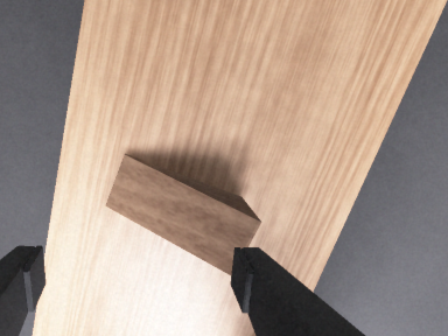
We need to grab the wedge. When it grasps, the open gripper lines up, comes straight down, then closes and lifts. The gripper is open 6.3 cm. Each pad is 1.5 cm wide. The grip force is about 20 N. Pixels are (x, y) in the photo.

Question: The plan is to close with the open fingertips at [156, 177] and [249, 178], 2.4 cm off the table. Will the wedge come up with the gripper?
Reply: No.
